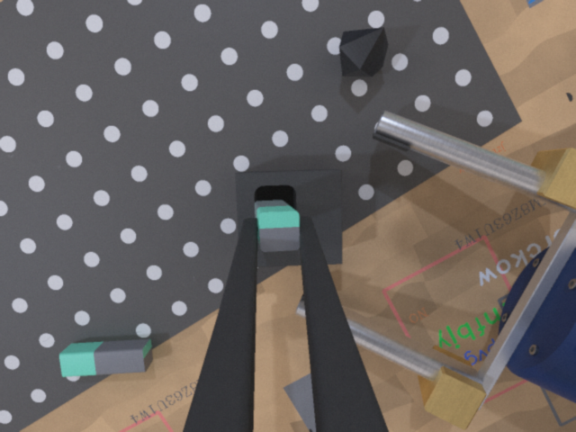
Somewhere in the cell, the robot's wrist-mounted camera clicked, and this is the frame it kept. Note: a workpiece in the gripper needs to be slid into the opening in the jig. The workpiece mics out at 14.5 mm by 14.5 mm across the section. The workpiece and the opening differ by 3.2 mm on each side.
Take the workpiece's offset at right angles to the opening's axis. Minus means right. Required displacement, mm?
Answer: -2.7 mm
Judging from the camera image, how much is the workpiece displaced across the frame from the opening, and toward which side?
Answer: 2.7 mm toward the left
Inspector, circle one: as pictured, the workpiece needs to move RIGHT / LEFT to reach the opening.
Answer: Right
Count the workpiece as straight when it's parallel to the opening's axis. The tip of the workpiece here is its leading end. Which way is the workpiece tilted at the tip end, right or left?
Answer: Left
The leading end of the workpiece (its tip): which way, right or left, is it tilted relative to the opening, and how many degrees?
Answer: Left, 5.1°
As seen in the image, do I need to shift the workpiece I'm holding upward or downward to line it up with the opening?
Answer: upward
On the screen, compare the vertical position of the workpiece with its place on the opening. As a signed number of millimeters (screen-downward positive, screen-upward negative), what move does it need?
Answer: -3.6 mm
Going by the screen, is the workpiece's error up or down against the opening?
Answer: The error is down on the screen.
